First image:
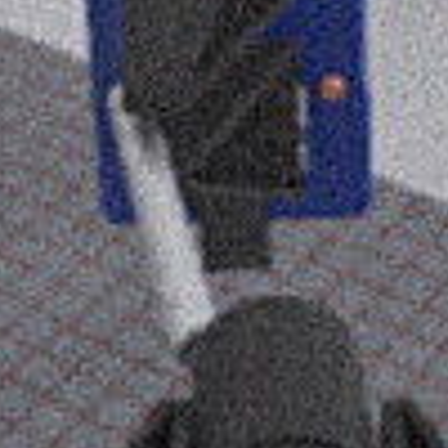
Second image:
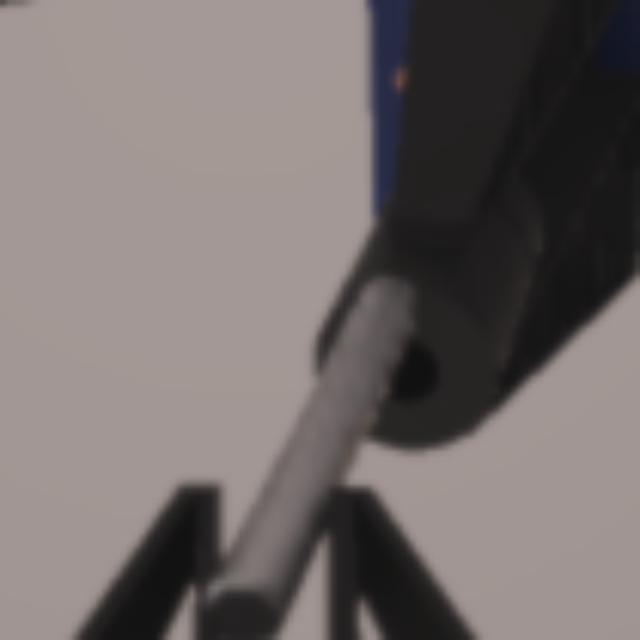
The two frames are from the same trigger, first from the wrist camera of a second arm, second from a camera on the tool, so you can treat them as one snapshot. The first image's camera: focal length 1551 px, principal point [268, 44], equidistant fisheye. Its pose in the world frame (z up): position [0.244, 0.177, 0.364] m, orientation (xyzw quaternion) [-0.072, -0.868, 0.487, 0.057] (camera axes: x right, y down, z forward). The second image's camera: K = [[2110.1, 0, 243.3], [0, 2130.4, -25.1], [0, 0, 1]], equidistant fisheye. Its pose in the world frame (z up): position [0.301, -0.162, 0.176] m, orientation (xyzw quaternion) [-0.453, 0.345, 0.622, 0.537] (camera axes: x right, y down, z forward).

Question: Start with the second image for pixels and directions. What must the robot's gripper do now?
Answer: Tilt the grasped peg's tail end 8° away from the camera, pivoting on its leading end. Move the grasped peg 4.2 mm right and 8.0 mm away from the camera. Then guide it straight in.
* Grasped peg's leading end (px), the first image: [198, 350]
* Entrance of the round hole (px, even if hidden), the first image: [274, 364]
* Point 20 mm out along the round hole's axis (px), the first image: [265, 270]
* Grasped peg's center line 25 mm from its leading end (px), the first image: [169, 245]
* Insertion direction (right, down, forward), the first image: [0.06, 0.44, -0.90]
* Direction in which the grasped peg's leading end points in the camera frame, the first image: [0.19, 0.39, -0.90]
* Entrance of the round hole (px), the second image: [404, 370]
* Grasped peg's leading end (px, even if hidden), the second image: [390, 303]
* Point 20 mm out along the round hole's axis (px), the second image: [364, 465]
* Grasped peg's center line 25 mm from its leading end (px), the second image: [350, 389]
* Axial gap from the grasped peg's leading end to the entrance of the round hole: 1.8 mm
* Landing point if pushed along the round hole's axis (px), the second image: [393, 295]
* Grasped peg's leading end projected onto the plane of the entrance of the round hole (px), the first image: [198, 359]
